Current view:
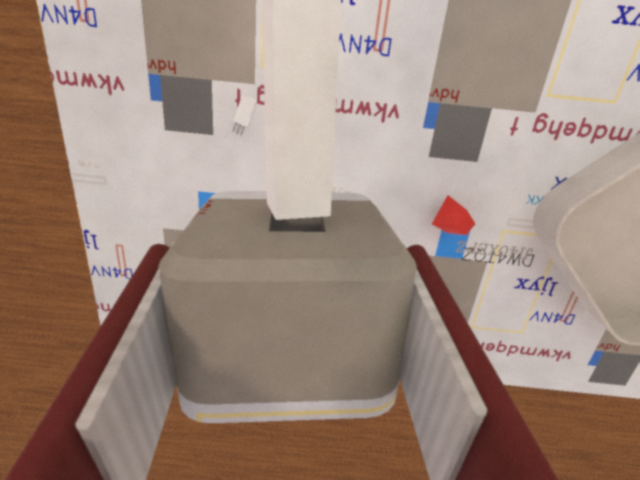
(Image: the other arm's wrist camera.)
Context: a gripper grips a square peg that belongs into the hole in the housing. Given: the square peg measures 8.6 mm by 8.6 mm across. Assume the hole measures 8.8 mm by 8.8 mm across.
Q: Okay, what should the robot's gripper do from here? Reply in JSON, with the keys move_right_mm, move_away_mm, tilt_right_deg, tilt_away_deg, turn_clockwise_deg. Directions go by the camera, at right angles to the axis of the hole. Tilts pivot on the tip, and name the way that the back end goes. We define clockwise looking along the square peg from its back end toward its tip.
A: {"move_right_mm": 0.0, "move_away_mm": 0.0, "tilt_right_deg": 0, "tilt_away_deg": 0, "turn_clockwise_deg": 13}
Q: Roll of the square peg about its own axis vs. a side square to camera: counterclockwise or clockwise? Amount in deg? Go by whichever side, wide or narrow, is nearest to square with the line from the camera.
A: 14° counterclockwise
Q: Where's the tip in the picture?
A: (297, 209)
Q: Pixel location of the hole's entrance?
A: (297, 221)
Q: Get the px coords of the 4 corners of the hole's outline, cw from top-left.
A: (271, 213), (321, 213), (326, 231), (268, 231)
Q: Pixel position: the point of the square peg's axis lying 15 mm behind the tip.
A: (298, 111)
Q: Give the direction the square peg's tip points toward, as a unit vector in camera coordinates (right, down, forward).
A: [-0.03, 0.92, 0.39]
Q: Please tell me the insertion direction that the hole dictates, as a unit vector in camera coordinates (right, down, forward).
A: [-0.03, 0.92, 0.39]
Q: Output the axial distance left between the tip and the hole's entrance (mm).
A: 2.2
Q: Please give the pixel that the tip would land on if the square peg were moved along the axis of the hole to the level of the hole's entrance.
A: (297, 221)
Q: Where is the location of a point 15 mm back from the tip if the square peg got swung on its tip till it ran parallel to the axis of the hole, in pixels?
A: (298, 111)
